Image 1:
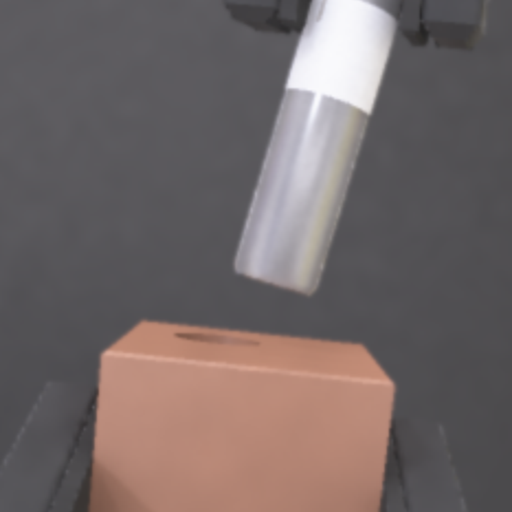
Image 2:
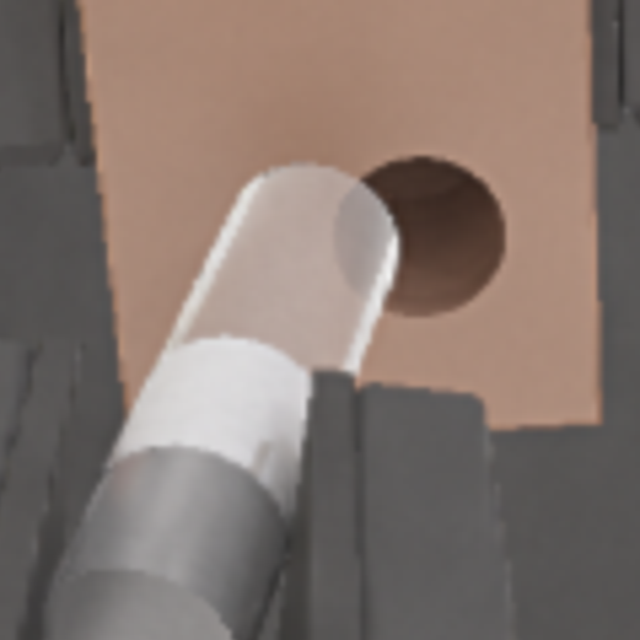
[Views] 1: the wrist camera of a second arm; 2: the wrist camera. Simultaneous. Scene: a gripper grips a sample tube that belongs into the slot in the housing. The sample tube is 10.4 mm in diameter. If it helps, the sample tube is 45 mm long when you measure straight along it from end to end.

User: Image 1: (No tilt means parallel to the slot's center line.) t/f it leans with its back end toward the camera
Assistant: false
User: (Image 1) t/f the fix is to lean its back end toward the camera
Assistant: true
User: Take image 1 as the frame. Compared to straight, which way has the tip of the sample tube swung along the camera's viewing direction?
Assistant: Toward the camera
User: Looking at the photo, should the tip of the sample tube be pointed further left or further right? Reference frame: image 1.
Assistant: It should be pointed further right.
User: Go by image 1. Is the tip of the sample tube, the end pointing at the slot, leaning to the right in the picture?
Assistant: No
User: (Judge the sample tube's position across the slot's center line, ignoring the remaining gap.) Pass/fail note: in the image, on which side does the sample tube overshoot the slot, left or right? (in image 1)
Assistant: Right
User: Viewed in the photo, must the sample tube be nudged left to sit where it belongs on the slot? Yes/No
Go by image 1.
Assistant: Yes
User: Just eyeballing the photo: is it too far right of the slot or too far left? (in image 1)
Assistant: It's too far right.
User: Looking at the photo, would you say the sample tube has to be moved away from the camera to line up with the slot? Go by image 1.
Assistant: Yes
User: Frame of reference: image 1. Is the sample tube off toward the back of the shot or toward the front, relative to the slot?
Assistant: Toward the front
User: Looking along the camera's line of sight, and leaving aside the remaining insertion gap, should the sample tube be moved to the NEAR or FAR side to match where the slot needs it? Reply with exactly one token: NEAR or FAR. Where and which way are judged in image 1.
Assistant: FAR
